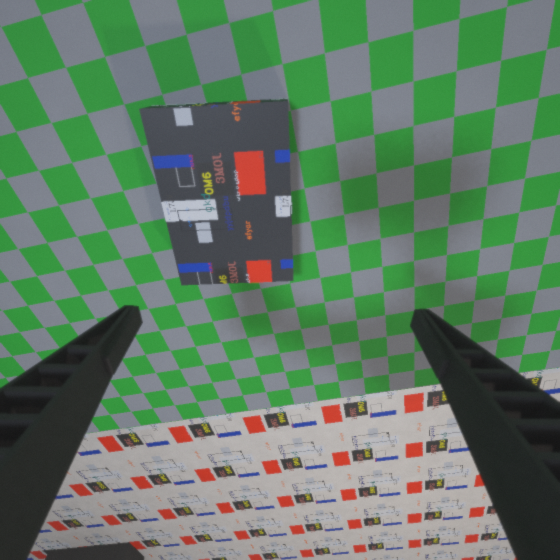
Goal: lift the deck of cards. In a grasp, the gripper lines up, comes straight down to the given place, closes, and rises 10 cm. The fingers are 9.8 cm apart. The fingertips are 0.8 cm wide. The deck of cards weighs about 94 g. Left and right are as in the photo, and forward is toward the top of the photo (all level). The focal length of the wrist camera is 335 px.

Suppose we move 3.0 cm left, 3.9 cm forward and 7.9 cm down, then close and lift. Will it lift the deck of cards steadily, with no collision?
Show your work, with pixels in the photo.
Open fingertips: (120, 156) and (314, 159)
Their height above the table: 1.1 cm
Way in: clear.
The fingers overlap it by 0.8 cm from their tips.
Width at the pads: 6.6 cm
Once gripped, the pads press on it about 5° from head-on.
Weight: about 94 g
Center of mass: (229, 200), 2.3 cm horizontally from the middle of where it's gripped
The pads can hold that.
Answer: Yes
